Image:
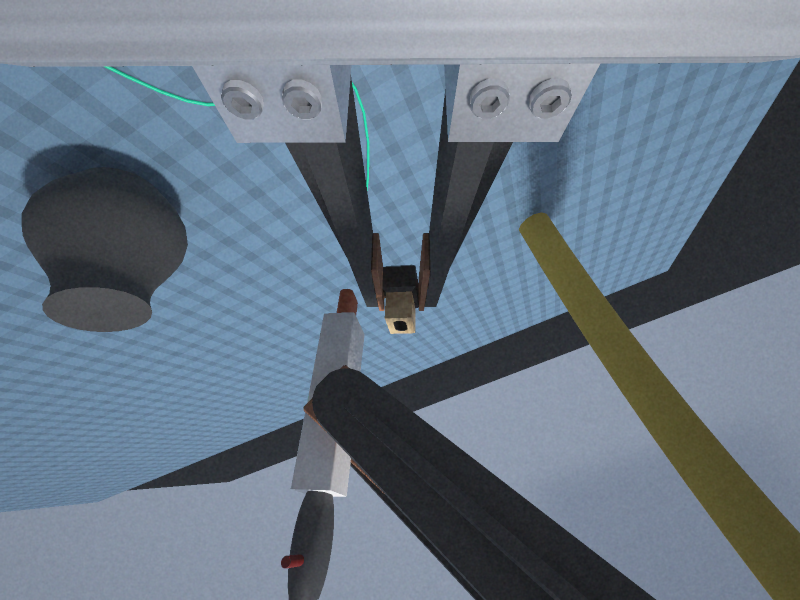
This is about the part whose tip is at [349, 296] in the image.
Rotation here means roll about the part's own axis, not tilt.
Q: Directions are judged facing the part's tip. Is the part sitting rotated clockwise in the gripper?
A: yes
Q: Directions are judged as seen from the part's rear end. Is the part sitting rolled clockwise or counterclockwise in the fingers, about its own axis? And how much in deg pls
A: counterclockwise, 16°
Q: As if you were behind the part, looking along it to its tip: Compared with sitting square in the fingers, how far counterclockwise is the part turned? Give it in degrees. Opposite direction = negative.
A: 16
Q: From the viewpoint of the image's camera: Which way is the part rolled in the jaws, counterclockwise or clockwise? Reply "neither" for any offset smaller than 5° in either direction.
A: counterclockwise
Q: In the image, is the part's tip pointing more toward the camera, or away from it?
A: away
